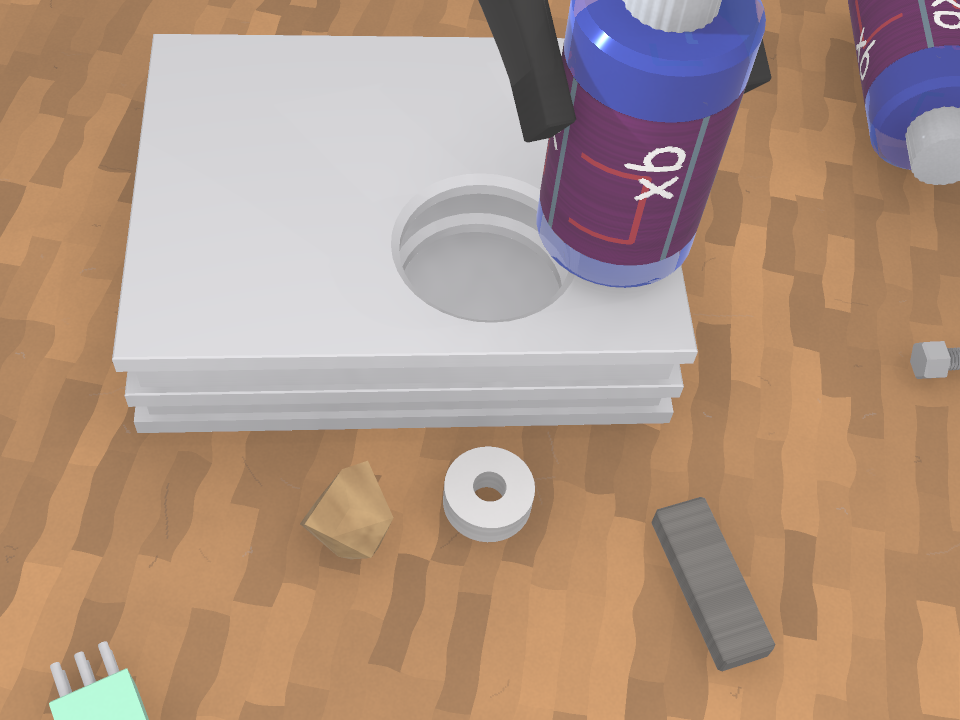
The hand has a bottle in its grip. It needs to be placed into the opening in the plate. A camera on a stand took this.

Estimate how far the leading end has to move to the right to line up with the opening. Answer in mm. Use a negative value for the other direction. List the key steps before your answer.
Leading end at [613, 229], opening at [485, 244]
Gap along the axis ≈ 3.3 mm
Pushed straight in, it lands at [611, 238]
Its miss has a component of 122.3 px to the right
Scale that way ≈ 4.16 px/mm
Offset = 122.3 / 4.16 = 29.4 mm
=> -29.4
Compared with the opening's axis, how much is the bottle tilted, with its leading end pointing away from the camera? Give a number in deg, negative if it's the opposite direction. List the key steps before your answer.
If it were straight, the bottle would be seen about 41° from end-on
It's seen about 40° from end-on
Its back end leans 41 - 40 = 1° nearer to the camera, so its leading end points further from the camera
=> 1
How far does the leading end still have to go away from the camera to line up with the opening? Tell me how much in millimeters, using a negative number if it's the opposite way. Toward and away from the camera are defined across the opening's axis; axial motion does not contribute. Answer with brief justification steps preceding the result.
Leading end at [613, 229], opening at [485, 244]
Gap along the axis ≈ 3.3 mm
Pushed straight in, it lands at [611, 238]
Its miss has a component of 29.1 px further from the camera
Scale that way ≈ 3.23 px/mm
Offset = 29.1 / 3.23 = 9.0 mm
=> -9.0
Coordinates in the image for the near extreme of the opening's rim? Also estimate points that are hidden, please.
[470, 313]
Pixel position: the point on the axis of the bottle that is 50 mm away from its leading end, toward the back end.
[652, 74]
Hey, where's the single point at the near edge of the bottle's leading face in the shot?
[605, 284]
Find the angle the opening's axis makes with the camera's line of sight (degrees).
39°
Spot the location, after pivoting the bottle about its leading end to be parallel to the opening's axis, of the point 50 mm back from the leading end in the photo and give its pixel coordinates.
[653, 74]
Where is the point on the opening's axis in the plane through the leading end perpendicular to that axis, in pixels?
[486, 236]
